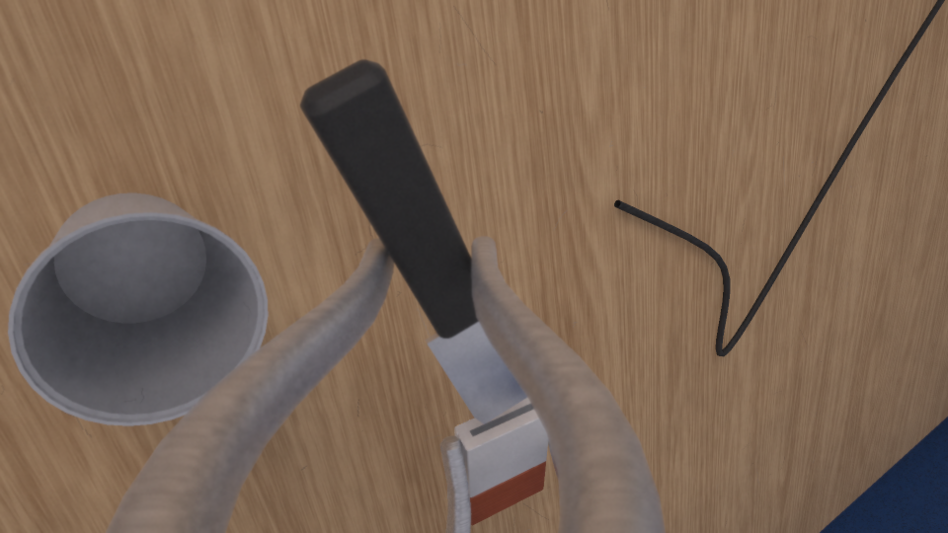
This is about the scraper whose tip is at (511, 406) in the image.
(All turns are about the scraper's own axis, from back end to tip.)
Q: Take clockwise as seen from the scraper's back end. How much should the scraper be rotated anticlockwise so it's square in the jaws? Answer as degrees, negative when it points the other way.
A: -26
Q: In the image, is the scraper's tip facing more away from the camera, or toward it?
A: away
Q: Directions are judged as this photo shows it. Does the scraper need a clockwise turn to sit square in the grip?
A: yes
